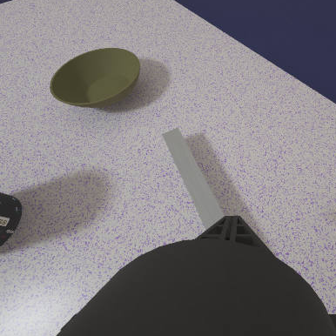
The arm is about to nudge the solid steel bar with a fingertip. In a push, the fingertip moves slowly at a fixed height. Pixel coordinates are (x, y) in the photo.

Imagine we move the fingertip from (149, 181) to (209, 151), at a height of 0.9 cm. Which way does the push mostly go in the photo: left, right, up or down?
right

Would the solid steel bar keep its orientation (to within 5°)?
No
